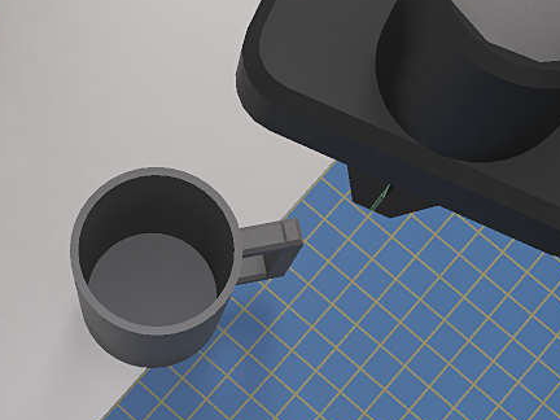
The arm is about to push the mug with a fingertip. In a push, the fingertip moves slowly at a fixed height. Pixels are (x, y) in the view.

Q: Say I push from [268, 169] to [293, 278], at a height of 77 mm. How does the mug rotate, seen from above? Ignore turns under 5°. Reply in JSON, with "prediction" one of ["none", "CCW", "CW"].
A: {"prediction": "CW"}
